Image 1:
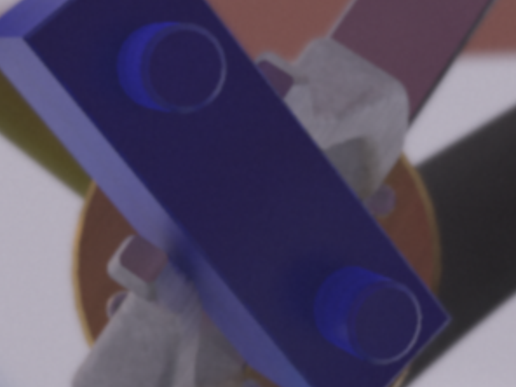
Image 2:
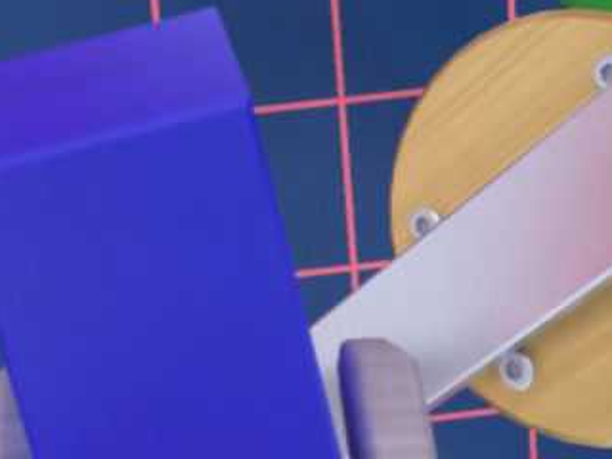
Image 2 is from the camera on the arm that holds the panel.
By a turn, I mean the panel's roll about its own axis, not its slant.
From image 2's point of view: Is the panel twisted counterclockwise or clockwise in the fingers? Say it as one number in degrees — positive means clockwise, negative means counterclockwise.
-13
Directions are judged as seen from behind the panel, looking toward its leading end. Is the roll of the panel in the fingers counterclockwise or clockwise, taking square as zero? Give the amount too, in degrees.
13° counterclockwise
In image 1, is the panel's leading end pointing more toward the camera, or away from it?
Toward
